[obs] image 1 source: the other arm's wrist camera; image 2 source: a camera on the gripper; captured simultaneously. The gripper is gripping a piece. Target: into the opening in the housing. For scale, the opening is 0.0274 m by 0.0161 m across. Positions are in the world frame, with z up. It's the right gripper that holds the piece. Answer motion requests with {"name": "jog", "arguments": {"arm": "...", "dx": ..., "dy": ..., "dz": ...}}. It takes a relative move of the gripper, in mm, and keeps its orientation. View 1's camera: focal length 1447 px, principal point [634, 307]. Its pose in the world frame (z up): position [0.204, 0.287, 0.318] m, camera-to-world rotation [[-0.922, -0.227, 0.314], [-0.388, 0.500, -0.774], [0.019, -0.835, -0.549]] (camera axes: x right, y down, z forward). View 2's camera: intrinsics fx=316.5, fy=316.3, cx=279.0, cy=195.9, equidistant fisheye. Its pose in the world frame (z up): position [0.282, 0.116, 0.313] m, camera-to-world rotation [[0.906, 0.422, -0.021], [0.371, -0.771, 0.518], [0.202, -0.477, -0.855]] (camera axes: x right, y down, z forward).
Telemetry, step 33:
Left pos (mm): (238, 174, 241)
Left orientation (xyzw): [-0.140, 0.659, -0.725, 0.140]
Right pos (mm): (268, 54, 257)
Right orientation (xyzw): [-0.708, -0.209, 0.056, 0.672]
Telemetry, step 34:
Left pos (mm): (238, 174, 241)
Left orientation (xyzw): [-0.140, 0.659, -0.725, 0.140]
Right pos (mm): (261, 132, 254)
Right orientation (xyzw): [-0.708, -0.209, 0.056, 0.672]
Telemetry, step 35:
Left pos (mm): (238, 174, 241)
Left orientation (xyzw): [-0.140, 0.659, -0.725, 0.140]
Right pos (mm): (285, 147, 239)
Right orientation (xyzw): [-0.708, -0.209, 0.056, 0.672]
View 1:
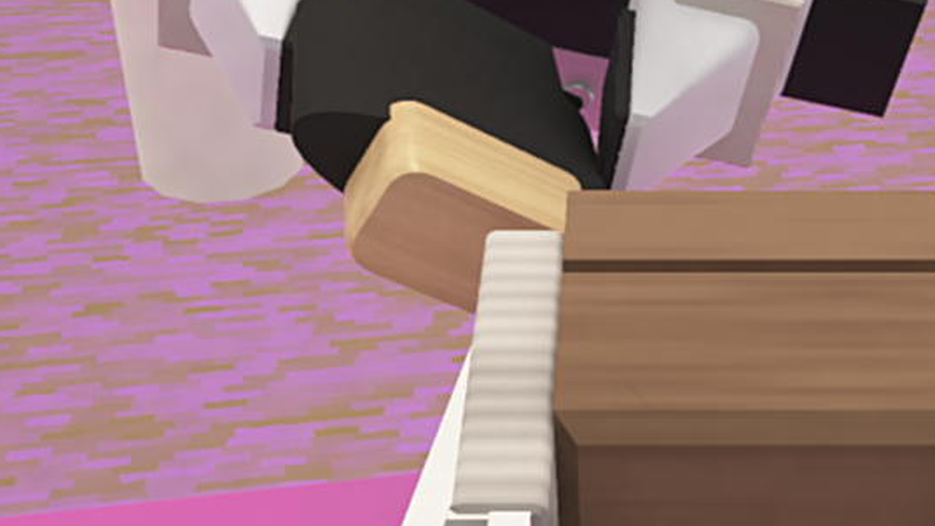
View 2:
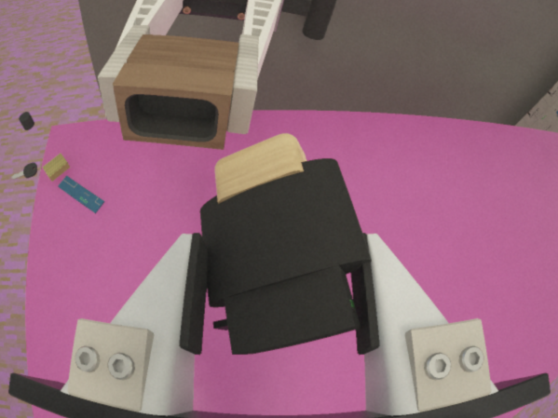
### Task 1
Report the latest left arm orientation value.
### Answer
[-0.140, 0.659, -0.725, 0.140]
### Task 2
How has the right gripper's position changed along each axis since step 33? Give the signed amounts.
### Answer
(17, 93, -18)
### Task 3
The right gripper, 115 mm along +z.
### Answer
{"name": "jog", "arguments": {"arm": "right", "dx": 0, "dy": 0, "dz": 115}}
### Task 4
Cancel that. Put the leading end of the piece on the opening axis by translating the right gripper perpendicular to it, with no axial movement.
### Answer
{"name": "jog", "arguments": {"arm": "right", "dx": -26, "dy": -11, "dz": 4}}
